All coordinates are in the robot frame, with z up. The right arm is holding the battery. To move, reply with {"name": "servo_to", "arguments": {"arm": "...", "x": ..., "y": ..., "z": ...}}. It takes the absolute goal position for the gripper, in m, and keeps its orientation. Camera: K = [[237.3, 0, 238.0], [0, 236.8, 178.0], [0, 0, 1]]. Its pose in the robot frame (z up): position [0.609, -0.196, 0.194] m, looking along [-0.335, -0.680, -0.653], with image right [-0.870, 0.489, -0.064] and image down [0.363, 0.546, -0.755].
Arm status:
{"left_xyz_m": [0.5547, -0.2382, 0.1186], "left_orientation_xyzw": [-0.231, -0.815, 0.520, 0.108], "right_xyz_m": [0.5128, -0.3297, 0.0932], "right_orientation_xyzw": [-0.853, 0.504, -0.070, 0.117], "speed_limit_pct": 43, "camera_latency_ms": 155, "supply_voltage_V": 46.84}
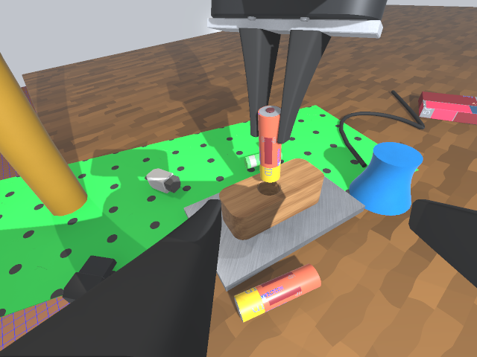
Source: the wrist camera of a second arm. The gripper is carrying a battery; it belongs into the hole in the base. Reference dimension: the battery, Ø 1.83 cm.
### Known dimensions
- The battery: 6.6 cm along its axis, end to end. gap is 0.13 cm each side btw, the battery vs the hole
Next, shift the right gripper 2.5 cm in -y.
{"name": "servo_to", "arguments": {"arm": "right", "x": 0.5128, "y": -0.3547, "z": 0.0932}}
